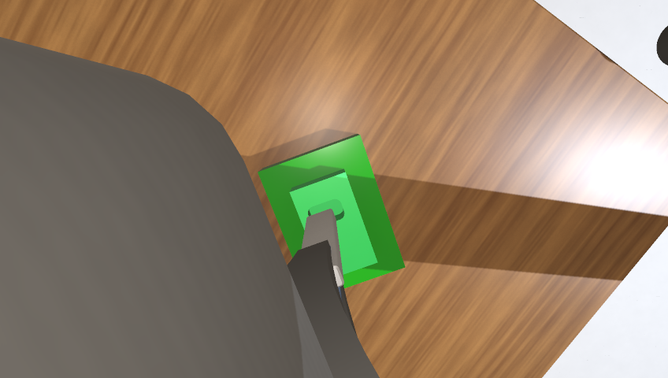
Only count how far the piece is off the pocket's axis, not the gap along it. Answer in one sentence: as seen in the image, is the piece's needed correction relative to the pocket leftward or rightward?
Its needed correction is rightward.
